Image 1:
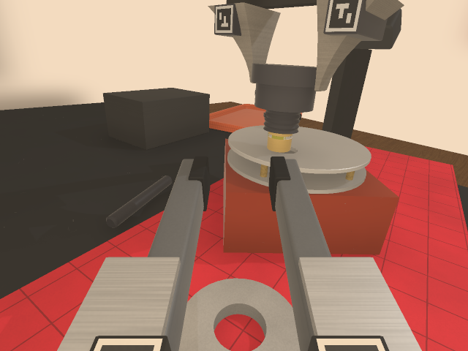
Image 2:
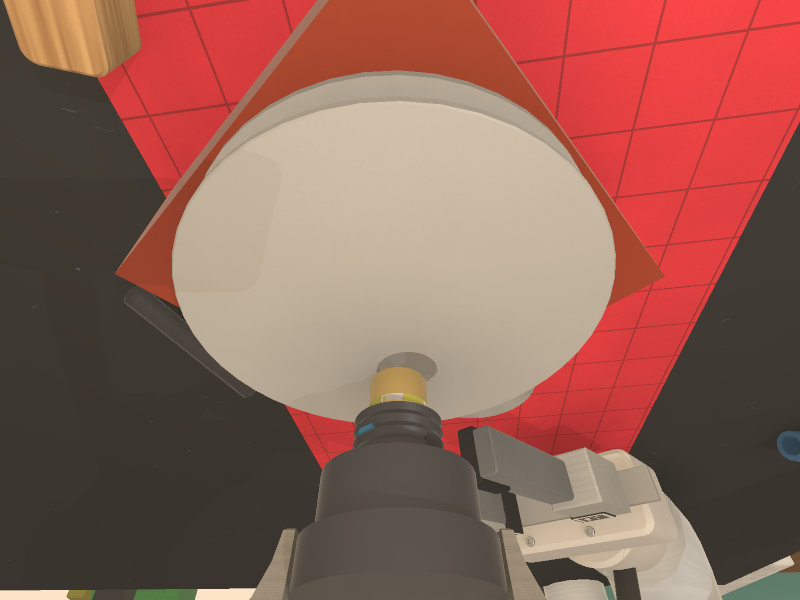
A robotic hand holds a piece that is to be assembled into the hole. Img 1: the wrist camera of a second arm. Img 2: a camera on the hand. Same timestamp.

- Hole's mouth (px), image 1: x=285, y=149
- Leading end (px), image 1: x=278, y=148
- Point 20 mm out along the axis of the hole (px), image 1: x=288, y=122
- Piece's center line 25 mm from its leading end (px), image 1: x=282, y=114
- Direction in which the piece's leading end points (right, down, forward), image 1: [-0.05, 0.92, 0.40]
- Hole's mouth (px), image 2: x=406, y=370
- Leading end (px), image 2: x=398, y=383
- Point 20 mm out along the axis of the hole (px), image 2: x=409, y=432
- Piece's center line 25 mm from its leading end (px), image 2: x=398, y=461
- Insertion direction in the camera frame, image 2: [-0.02, -0.70, 0.72]
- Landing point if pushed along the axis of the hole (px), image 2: x=398, y=380
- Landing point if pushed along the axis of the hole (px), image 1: x=278, y=149

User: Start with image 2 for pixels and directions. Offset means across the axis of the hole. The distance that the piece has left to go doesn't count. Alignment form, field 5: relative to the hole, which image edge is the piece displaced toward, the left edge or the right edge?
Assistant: Left edge

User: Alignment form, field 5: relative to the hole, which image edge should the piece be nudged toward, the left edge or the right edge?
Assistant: Right edge

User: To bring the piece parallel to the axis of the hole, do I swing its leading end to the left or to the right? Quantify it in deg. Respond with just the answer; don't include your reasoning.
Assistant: 1° left

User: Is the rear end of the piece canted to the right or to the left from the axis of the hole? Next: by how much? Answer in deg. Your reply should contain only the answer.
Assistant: 1° left

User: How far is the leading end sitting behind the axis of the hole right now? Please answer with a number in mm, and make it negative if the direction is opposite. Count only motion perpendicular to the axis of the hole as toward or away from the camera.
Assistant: 5
